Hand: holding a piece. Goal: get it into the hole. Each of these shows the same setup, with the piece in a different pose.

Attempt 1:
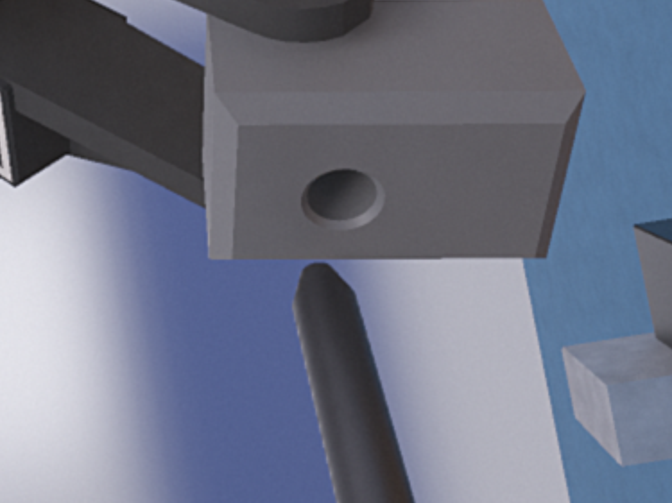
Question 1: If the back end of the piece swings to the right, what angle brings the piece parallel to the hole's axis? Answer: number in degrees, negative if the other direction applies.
-4

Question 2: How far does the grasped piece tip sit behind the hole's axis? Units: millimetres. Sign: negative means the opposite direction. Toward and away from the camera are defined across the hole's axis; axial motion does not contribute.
6.9

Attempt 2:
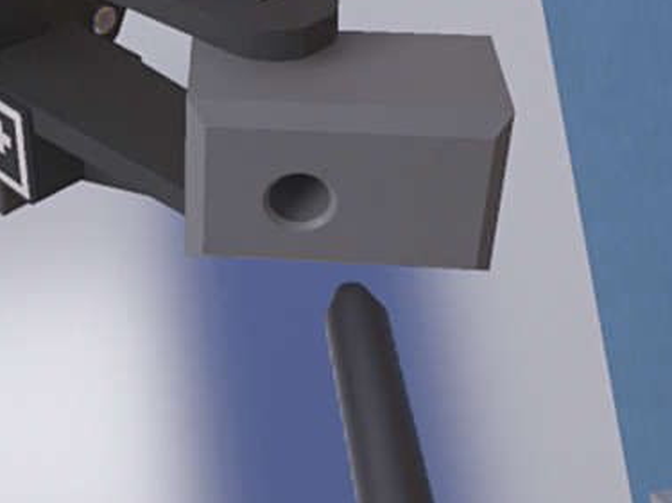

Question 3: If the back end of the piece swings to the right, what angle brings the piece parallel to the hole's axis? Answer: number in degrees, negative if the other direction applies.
-5

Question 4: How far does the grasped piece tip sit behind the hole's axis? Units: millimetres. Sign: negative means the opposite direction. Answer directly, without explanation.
0.8

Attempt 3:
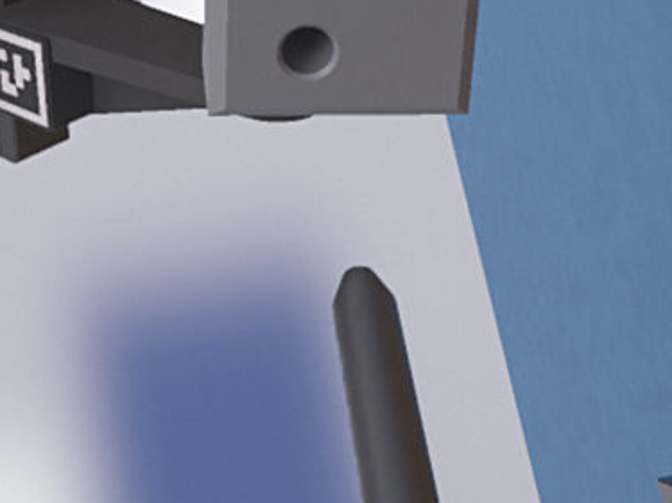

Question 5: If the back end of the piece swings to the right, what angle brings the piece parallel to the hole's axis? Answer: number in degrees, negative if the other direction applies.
4

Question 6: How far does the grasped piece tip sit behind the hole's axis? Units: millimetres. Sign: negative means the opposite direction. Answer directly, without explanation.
4.6

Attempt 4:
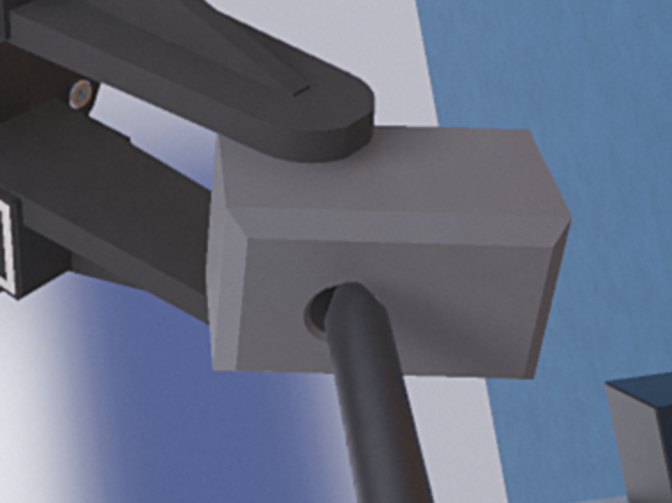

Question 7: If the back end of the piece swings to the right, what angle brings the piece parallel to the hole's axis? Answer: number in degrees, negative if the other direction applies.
0

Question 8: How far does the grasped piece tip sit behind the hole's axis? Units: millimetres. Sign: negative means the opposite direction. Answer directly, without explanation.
-4.3

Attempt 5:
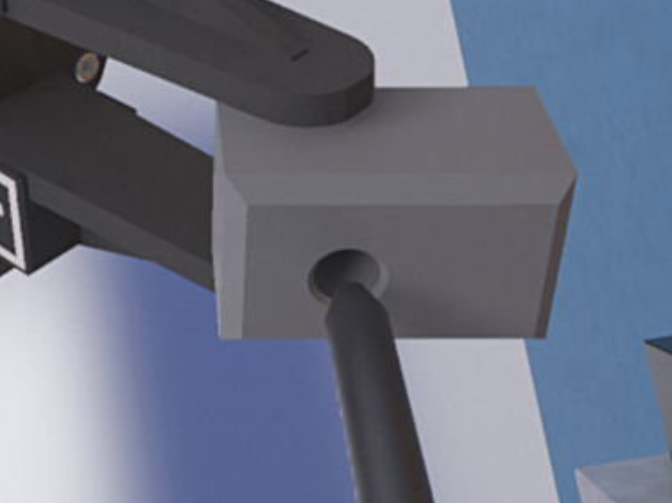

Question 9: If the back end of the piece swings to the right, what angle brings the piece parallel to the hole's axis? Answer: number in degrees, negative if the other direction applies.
0

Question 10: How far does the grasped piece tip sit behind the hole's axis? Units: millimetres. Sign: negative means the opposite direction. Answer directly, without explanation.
0.0

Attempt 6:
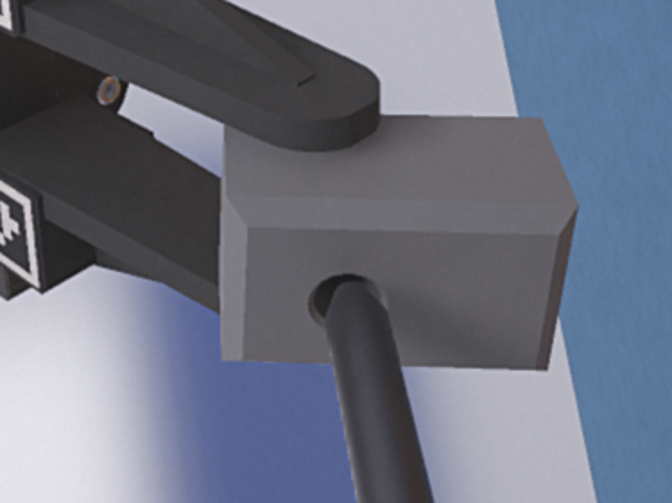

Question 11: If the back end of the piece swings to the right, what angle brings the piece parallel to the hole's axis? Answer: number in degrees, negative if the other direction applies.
-2

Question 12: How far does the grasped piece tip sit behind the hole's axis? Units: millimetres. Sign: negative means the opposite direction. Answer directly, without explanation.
-2.9
